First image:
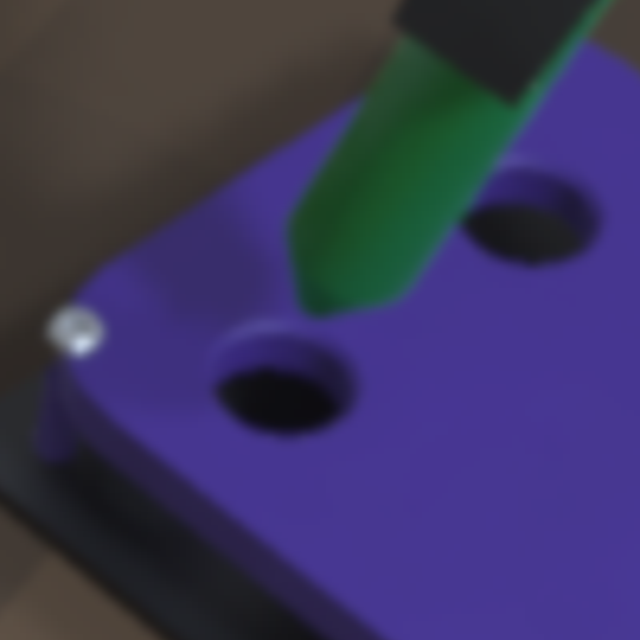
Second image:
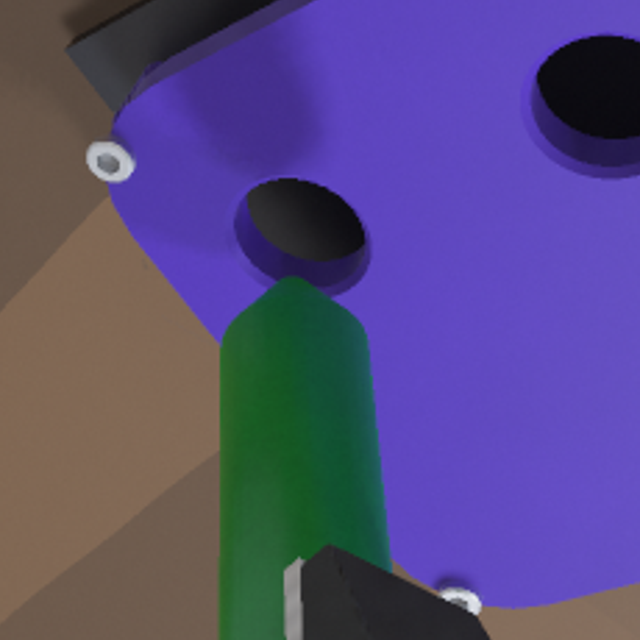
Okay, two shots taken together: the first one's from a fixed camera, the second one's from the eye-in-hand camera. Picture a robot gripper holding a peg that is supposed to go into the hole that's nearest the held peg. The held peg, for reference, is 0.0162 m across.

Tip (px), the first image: (312, 306)
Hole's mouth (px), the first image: (281, 378)
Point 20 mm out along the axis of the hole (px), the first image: (308, 256)
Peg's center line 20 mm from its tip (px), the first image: (391, 189)
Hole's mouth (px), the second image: (297, 239)
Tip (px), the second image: (291, 290)
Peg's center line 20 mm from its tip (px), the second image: (298, 419)
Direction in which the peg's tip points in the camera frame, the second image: [-0.02, -0.61, 0.79]
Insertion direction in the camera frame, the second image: [0.26, -0.55, 0.79]
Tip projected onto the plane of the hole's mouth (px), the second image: (314, 235)
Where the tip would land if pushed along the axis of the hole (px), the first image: (298, 371)

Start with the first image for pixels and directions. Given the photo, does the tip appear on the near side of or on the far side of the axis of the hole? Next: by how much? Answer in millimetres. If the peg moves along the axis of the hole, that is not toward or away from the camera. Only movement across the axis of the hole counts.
Far side, 1.7 mm

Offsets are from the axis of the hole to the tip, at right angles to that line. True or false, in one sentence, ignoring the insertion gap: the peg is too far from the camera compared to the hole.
True, it is too far from the camera.

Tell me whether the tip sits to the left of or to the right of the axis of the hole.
Right

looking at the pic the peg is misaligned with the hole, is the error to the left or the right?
to the right
